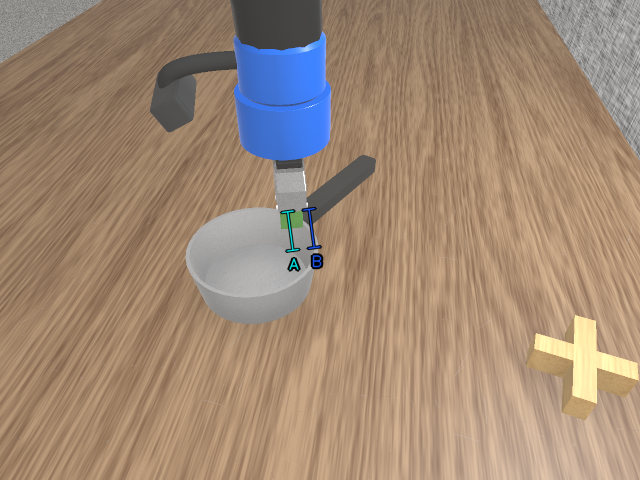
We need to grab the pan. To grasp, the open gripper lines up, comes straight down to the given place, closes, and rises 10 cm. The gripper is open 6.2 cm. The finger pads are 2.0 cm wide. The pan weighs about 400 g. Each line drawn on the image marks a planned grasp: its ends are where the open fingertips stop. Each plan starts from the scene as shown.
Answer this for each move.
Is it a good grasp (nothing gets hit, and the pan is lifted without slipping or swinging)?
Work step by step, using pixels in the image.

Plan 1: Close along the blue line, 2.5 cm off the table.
Open fingertips: [309, 209] and [314, 247]
Way in: a finger hits the pan at [316, 236].
Answer: No

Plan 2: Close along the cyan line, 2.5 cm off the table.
Open fingertips: [287, 211] and [292, 250]
Way in: clear.
The fingers overlap it by 2.0 cm from their tips.
Width at the pads: 3.9 cm
Once gripped, the pads press on it about 20° from head-on.
Weight: about 400 g
Center of mass: [264, 261], 4.8 cm horizontally from the middle of where it's gripped
That's more twist than the pads can resist.
Answer: No
